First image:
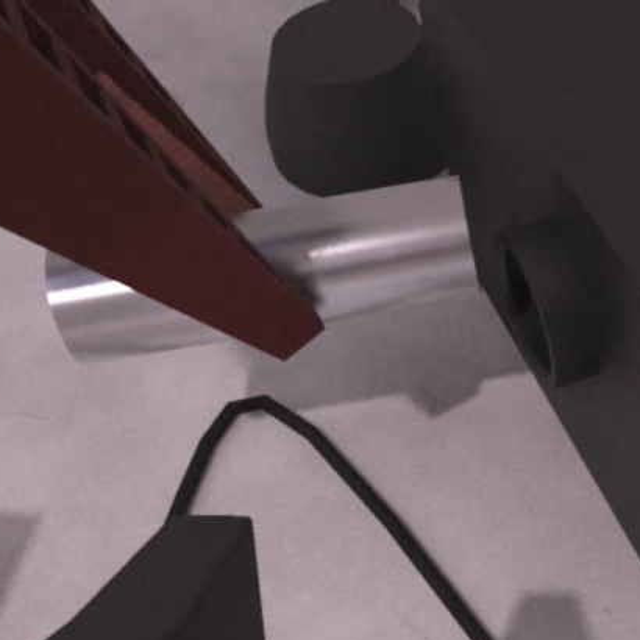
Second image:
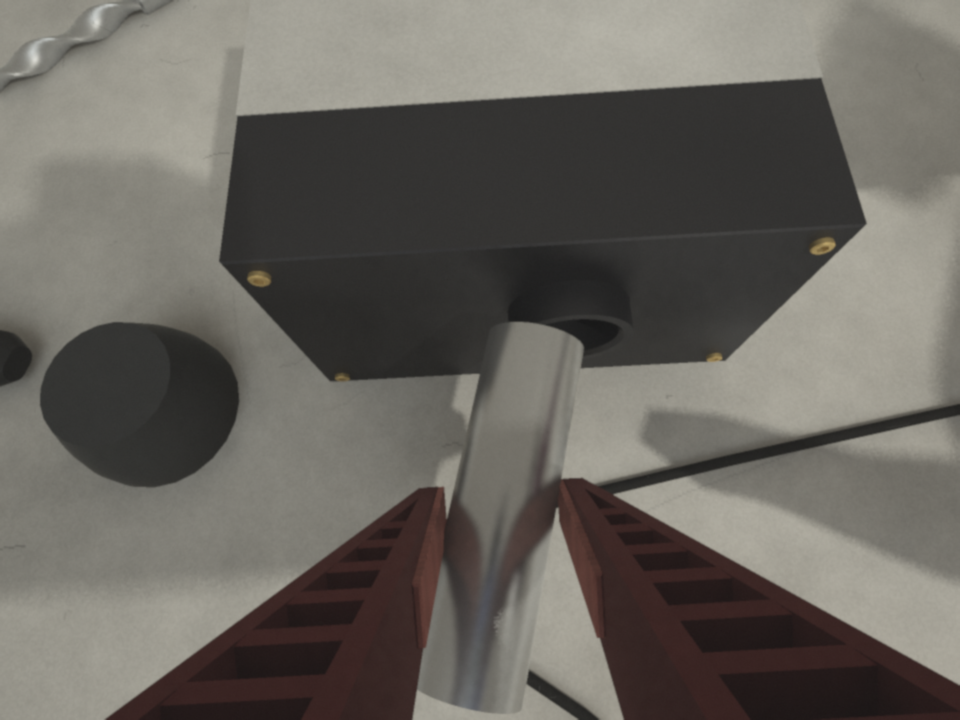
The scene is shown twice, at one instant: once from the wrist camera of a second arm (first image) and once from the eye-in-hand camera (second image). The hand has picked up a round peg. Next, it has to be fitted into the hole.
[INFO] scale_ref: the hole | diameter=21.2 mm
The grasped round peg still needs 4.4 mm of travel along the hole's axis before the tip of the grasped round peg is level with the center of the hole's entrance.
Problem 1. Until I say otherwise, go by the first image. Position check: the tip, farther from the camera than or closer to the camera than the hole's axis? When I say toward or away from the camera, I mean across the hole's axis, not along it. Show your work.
The first image: tip at (470, 236), hole at (523, 313)
The second image: tip at (535, 341), hole at (571, 340)
Let g be the gap along the axis, d the offset away from the first image's camera, and s the offset downward in the first image
s ≈ -14.4 mm
In the first image it looks 4.0 mm out along the axis: 0.98 g + 0.2 d + 0.01 s = 4.0
In the second image it looks -7.1 mm across the axis (right is positive): -0.82 d + 0.57 s = -7.1
Solving: g = 4.5 mm, d = -1.4 mm
Final answer: closer
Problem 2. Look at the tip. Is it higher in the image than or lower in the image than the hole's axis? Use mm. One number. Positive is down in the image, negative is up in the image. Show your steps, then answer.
Tip at (470, 236), hole at (523, 313)
Gap along the axis ≈ 4.4 mm
Pushed straight in, it lands at (495, 227)
Its miss has a component of 89.6 px up in the image
Scale that way ≈ 6.24 px/mm
Offset = 89.6 / 6.24 = 14.4 mm
Final answer: -14.4
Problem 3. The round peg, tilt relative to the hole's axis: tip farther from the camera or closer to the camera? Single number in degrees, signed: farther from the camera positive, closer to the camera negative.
-12
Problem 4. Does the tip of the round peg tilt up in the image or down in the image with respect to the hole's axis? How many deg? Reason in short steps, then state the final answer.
Tip at (470, 236)
50 mm back along its center line: (163, 289)
If it were straight, that would be at (168, 336)
The difference has a component of 50.0 px up in the image
At about 6.61 px/mm, that's 50.0 / 6.61 = 7.6 mm
Its back end leans asin(7.6 / 50) = 9° that way, so its tip points down in the image
Final answer: 9° down
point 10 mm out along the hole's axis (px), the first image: (467, 332)
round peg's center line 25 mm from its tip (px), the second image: (511, 462)
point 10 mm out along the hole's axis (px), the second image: (575, 382)
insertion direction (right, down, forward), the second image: [-0.04, -0.94, 0.34]
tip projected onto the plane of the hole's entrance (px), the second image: (534, 321)
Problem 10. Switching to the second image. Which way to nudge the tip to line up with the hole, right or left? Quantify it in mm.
7.4 mm right
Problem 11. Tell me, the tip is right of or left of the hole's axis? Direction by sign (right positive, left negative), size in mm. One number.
-7.4
